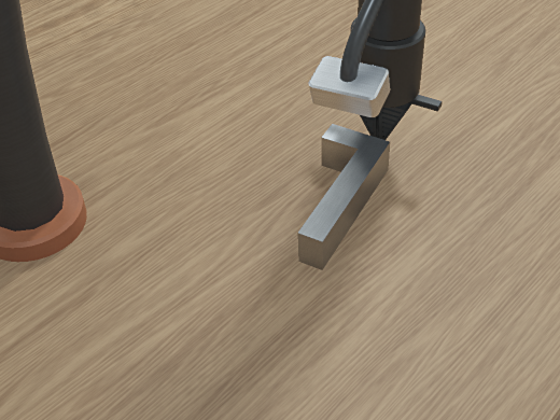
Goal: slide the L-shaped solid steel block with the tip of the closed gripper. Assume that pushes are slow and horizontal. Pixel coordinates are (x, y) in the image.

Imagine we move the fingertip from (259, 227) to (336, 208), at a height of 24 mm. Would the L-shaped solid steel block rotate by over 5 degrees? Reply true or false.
true
